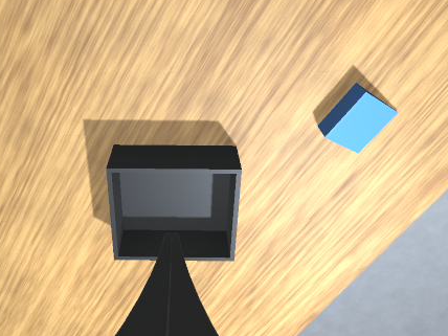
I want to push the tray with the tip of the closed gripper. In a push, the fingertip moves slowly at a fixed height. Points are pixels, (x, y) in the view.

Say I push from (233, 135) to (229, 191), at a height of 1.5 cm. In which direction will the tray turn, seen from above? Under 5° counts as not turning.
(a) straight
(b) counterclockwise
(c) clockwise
c
